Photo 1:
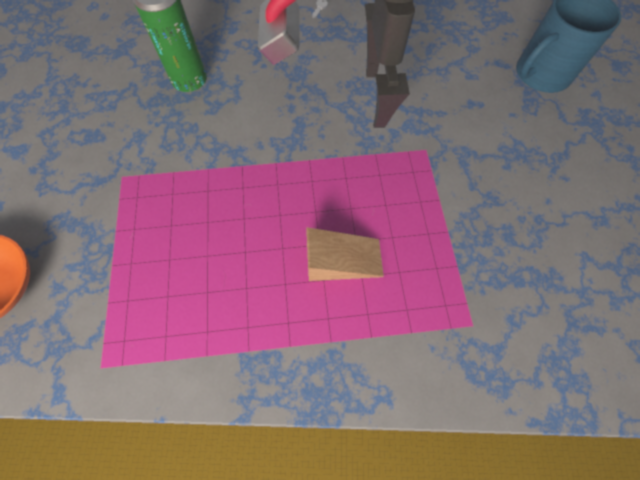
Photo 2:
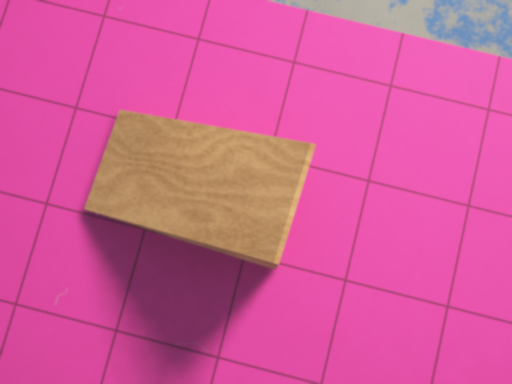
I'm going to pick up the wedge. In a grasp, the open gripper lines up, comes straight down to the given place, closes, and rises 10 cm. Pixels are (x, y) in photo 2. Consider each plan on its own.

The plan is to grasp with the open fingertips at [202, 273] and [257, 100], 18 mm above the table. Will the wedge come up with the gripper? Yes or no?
Yes

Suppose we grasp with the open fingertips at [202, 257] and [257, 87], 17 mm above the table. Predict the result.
It's held firmly, and lifts cleanly.

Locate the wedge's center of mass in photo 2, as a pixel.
[222, 192]
